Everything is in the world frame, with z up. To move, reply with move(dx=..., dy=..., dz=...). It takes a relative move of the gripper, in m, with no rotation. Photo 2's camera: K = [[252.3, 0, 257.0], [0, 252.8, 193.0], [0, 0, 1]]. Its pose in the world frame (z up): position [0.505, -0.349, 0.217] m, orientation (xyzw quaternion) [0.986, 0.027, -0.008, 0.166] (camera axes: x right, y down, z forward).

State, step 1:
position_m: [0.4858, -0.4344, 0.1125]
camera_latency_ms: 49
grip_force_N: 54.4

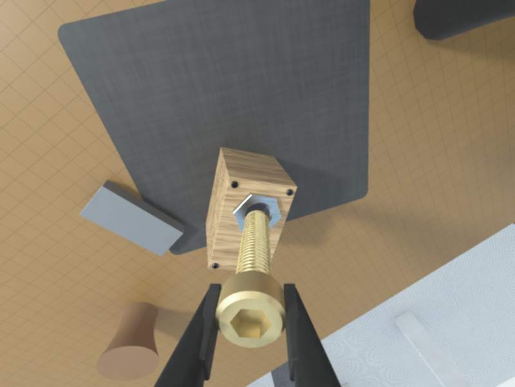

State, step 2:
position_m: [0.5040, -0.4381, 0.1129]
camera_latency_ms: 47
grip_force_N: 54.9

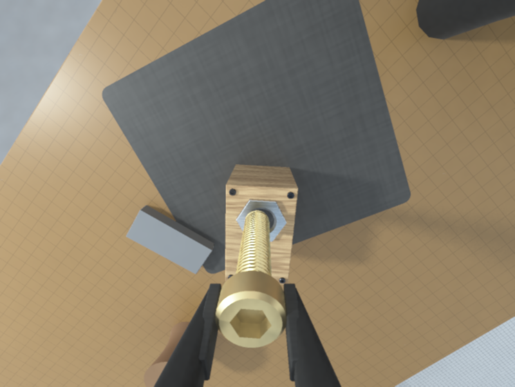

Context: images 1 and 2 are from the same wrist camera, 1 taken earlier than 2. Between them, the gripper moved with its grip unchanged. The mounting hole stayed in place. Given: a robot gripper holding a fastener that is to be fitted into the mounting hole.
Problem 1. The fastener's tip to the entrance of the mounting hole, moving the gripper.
move(dx=0.0035, dy=-0.0008, dz=-0.0011)
